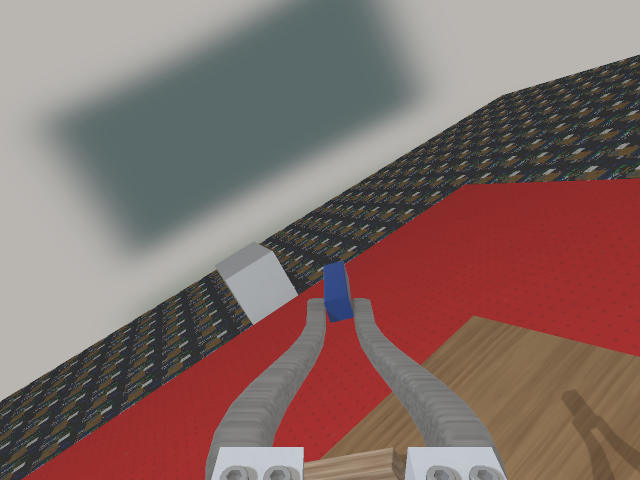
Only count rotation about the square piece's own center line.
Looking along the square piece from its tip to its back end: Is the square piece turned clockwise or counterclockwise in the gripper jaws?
Clockwise
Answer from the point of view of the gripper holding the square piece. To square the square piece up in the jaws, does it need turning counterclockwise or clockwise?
Clockwise
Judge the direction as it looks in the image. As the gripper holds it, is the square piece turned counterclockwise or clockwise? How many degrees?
Counterclockwise, 16°
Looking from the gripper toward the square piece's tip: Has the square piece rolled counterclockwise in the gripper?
Yes
